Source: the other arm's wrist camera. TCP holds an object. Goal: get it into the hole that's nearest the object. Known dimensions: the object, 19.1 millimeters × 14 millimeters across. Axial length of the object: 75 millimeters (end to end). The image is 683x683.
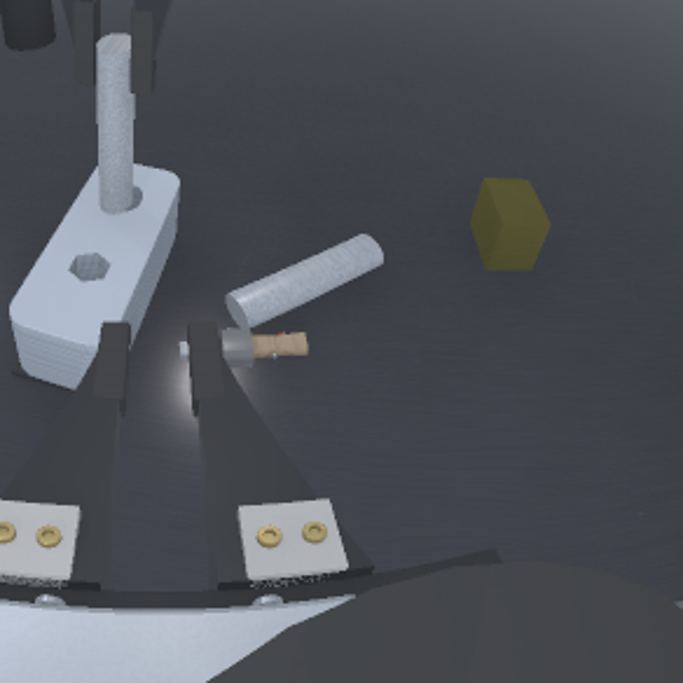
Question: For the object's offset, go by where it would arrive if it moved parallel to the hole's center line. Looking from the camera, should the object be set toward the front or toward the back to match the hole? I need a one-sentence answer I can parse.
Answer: It should be set toward the back.
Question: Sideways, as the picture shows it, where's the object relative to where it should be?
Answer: Too far left
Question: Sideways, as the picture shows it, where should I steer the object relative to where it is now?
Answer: Further right
